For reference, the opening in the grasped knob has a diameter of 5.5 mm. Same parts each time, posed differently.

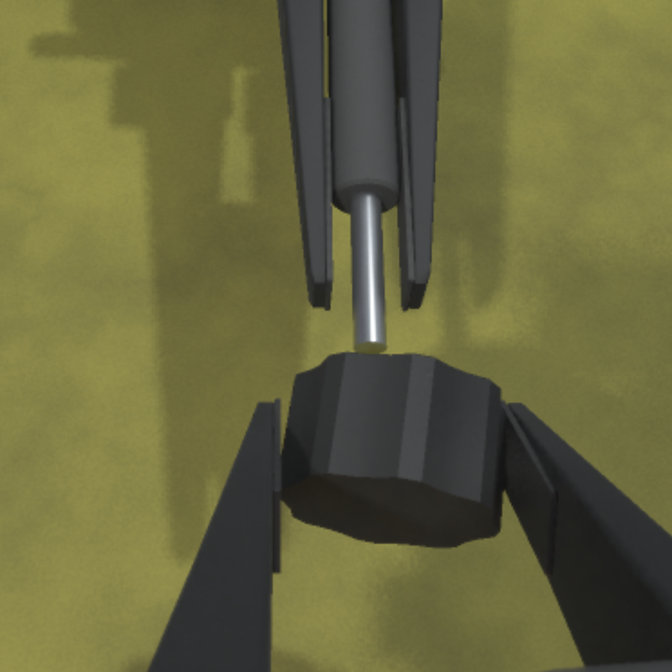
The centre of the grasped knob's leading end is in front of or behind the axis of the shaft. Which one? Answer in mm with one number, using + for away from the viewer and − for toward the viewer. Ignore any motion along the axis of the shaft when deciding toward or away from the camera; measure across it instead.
-3.8
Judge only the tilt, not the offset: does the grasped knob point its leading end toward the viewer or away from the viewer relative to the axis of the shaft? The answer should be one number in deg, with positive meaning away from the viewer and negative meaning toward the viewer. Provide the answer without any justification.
+2
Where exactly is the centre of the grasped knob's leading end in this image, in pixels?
(400, 397)
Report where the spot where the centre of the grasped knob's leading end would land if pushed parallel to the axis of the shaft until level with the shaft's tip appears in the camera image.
(398, 337)

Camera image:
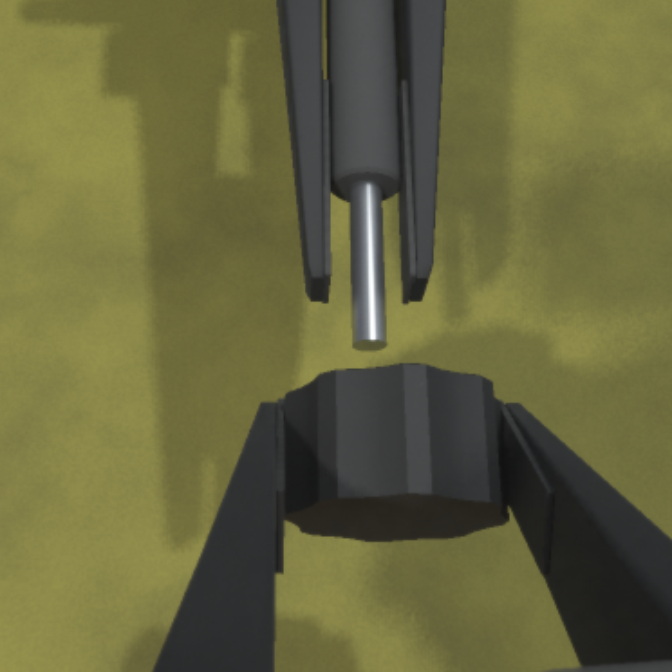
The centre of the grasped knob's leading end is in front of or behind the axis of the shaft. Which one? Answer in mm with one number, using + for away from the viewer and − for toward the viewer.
+1.4
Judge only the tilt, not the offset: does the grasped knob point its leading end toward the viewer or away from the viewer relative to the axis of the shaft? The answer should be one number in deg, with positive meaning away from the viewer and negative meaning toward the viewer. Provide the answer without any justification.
0
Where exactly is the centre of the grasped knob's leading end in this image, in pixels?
(392, 399)
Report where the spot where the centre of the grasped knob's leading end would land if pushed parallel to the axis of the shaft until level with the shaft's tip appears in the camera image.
(390, 348)

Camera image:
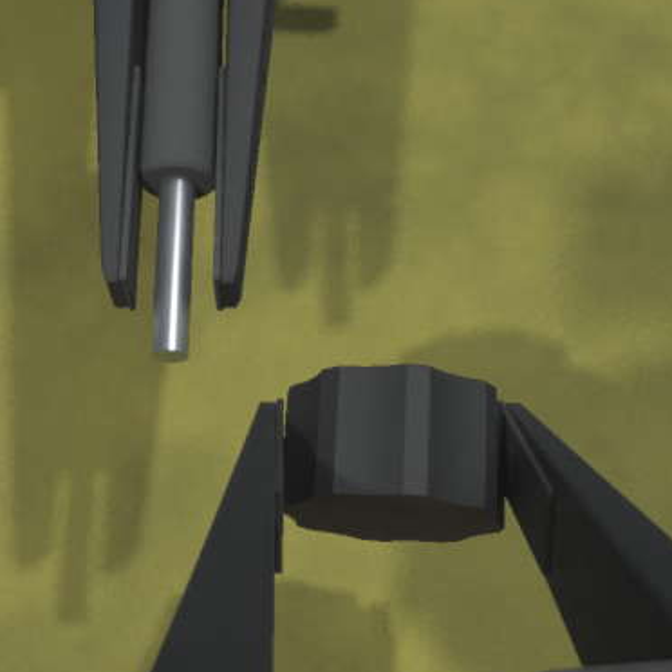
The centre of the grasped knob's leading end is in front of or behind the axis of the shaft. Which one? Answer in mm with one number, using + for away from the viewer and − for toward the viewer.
+14.6
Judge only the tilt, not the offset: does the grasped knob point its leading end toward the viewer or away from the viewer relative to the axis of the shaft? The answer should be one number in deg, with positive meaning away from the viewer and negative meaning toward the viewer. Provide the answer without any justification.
0
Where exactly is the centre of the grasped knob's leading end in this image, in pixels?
(395, 399)
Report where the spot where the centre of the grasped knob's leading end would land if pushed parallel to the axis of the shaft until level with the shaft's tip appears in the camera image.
(395, 391)

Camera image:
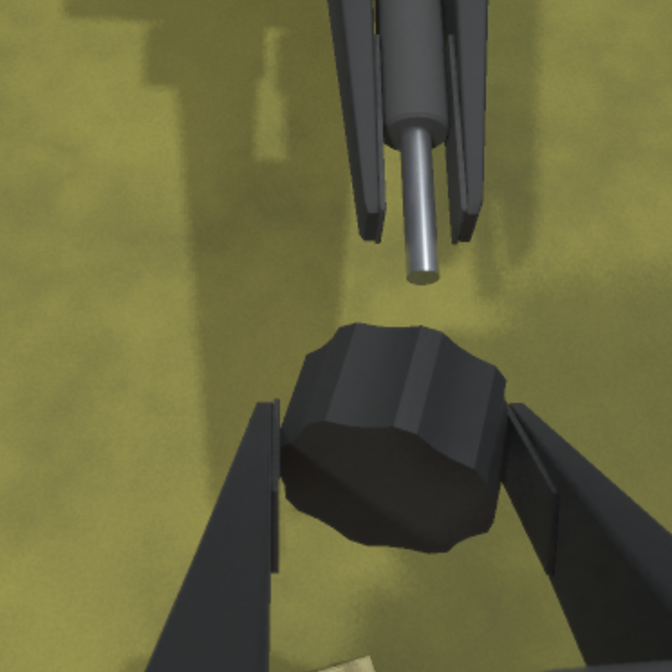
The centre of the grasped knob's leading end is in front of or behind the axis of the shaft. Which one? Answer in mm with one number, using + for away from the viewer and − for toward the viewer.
+0.1
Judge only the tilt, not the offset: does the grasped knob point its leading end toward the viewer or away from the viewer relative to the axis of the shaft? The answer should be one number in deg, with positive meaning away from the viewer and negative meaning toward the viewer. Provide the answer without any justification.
+17
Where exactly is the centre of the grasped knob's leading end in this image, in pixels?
(407, 391)
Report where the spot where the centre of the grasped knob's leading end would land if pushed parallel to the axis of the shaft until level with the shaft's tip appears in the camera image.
(401, 279)
